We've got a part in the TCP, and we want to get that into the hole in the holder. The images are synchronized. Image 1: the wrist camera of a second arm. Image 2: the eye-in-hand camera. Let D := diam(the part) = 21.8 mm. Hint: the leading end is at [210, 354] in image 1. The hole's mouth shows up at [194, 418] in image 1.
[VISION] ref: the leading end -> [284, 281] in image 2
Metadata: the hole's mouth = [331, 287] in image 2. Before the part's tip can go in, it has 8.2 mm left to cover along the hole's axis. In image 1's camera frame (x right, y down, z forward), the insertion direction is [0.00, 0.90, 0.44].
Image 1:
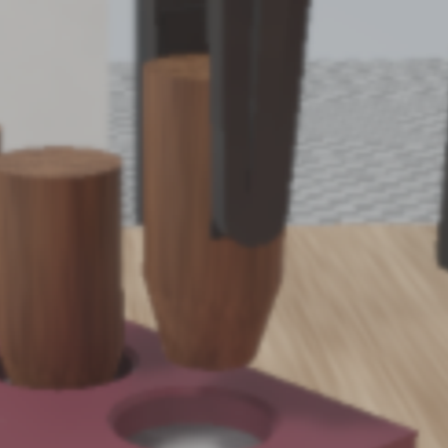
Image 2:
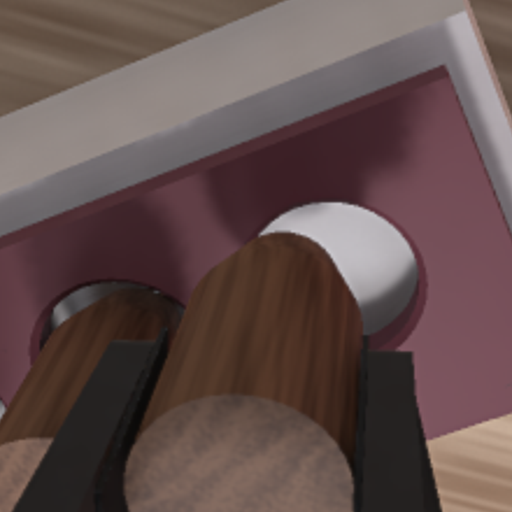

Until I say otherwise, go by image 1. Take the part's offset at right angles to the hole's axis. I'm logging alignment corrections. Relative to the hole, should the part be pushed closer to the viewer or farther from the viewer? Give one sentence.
It should be pushed closer to the viewer.
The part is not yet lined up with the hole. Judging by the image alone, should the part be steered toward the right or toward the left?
Toward the left
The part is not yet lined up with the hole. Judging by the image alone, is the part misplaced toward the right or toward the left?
Toward the right
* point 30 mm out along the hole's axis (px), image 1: [197, 233]
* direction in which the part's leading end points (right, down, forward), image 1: [0.00, 0.90, 0.44]
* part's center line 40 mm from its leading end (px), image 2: [245, 463]
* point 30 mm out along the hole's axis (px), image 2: [317, 404]
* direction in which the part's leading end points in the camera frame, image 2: [0.02, -0.38, 0.92]
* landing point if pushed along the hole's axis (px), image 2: [289, 255]
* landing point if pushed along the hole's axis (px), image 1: [209, 401]
